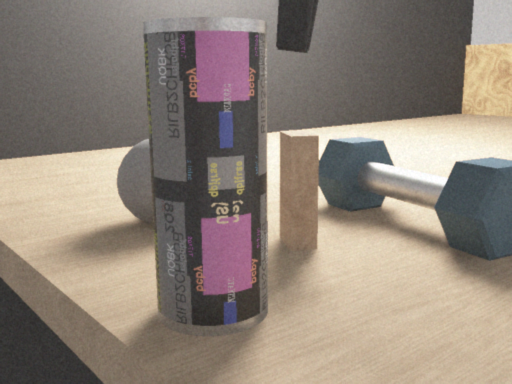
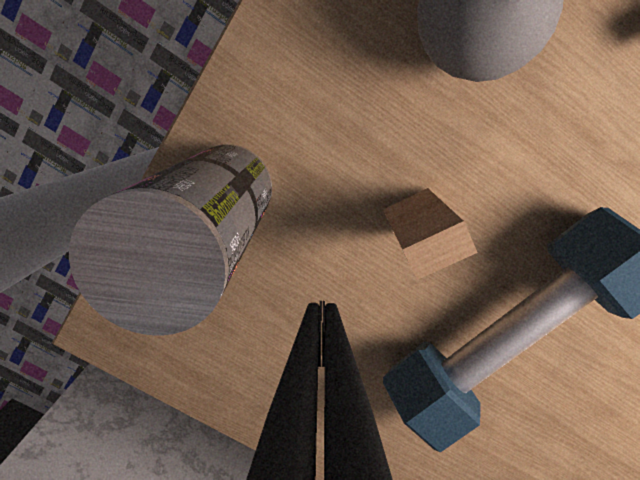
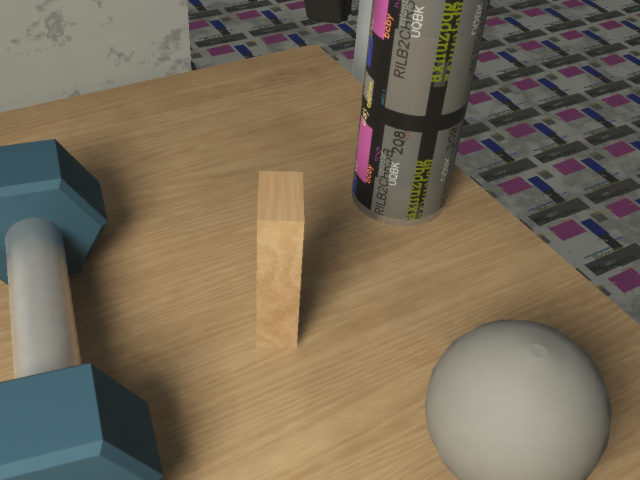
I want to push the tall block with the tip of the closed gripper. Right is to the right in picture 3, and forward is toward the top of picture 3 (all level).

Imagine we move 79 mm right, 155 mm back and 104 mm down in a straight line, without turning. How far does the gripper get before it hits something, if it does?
About 133 mm
